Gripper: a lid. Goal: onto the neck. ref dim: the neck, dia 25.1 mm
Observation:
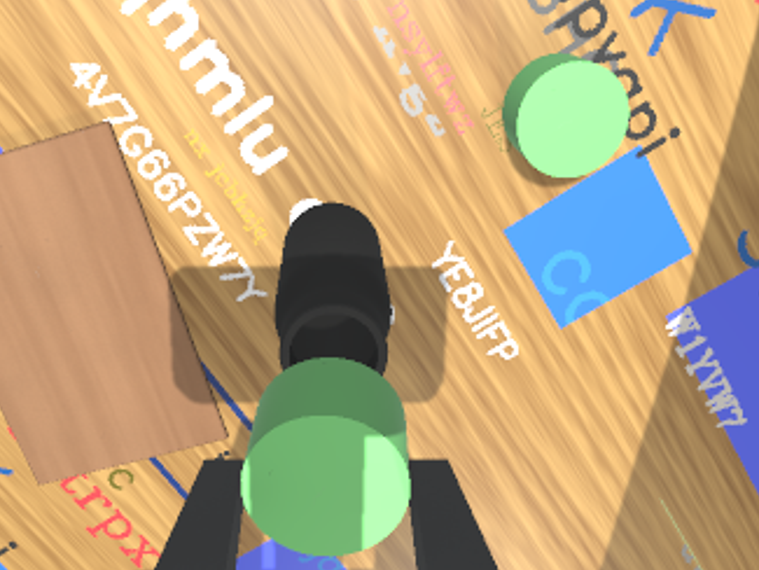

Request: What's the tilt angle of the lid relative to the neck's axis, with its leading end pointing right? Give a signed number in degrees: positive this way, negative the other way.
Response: 2.6
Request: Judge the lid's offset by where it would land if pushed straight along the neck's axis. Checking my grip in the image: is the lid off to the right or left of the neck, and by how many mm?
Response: Left, 1 mm
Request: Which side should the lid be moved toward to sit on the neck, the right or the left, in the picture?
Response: right
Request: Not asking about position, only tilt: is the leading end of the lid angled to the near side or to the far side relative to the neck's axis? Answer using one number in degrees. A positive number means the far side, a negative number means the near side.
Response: -2.0
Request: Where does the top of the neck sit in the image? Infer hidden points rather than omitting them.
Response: (333, 355)
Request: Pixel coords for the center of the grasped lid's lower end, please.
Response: (330, 424)
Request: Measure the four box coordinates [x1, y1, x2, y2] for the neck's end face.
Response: [281, 306, 386, 402]
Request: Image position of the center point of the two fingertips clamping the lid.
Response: (326, 471)
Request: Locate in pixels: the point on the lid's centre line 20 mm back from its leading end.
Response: (325, 480)
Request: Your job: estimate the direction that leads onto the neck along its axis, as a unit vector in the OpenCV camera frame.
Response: [0.00, -0.48, 0.88]
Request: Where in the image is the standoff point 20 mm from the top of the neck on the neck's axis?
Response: (334, 393)
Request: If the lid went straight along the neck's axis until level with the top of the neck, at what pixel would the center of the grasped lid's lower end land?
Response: (329, 358)
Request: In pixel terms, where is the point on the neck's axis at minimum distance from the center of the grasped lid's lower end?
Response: (335, 422)
